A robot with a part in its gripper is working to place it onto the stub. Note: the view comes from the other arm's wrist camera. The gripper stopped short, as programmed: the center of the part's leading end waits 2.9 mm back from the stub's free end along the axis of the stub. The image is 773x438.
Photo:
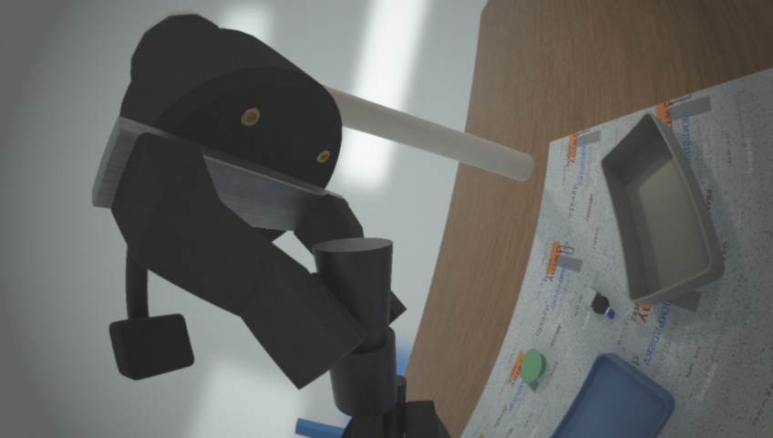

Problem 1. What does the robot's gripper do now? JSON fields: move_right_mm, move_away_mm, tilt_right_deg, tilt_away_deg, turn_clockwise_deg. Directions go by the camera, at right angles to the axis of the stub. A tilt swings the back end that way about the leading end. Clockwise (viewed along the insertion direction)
{"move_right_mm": 8.4, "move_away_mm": 14.2, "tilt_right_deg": 3, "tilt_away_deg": 5, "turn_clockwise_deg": 0}
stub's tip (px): [395, 380]
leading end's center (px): [365, 398]
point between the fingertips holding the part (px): [363, 343]
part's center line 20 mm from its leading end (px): [359, 335]
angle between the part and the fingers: 46°
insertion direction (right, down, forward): [0.00, 1.00, 0.00]
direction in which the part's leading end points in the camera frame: [0.05, 0.99, 0.09]
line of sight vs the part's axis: 49°
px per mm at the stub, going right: 3.2
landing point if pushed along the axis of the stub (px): [365, 406]
